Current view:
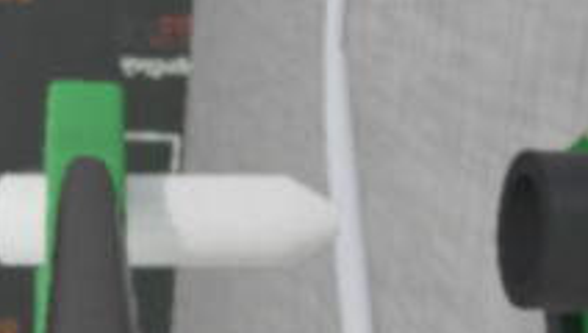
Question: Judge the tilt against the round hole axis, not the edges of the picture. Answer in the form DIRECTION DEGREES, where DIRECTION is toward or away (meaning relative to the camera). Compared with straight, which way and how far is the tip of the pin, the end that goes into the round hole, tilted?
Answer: toward 16.4

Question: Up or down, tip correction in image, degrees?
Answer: Down 2.0°
